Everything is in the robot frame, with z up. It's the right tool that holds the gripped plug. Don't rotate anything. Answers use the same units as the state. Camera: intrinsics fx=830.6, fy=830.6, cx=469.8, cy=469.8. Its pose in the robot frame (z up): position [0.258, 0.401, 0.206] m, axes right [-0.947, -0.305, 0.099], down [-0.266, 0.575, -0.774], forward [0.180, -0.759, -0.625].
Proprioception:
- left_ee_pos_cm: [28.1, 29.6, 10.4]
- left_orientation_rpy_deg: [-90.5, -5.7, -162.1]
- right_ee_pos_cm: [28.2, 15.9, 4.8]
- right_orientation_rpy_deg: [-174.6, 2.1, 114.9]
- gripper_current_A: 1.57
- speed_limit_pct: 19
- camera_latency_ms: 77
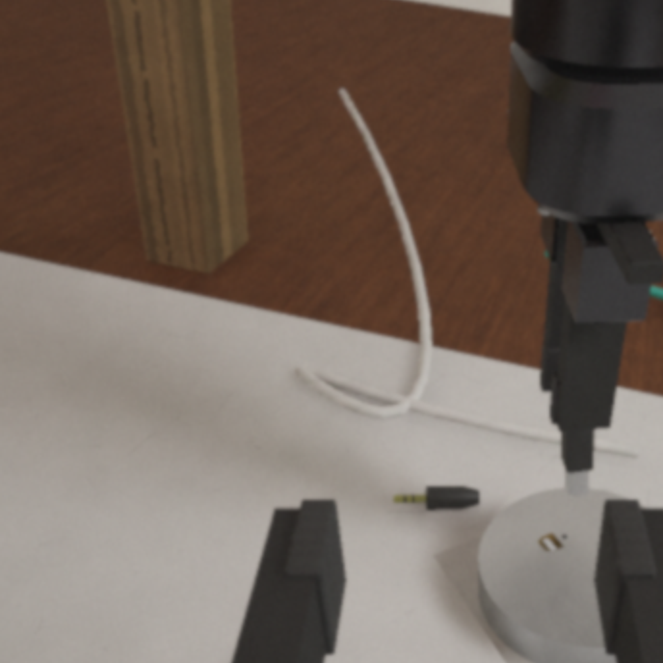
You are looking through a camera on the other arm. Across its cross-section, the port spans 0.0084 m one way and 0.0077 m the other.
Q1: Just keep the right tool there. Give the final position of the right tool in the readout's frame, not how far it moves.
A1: [28.2, 15.9, 4.8]
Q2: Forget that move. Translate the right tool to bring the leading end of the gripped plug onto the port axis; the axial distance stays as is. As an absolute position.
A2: [28.8, 16.9, 4.7]
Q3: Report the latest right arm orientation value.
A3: [-174.6, 2.1, 114.9]
